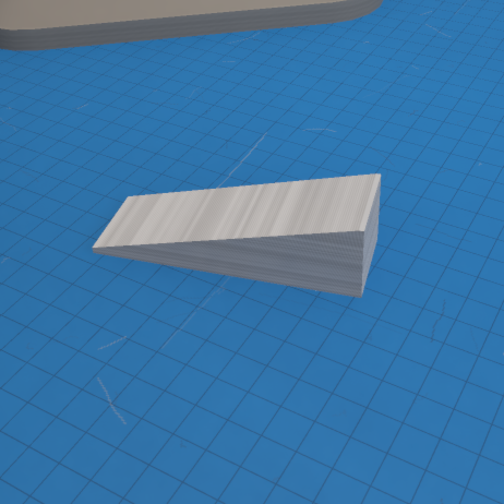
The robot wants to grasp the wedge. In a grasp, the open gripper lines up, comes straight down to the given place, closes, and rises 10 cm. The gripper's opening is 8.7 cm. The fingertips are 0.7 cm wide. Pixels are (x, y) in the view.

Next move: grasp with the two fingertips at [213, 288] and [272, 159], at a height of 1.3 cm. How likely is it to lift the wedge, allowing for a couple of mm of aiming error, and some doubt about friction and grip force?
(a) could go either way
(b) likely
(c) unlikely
b
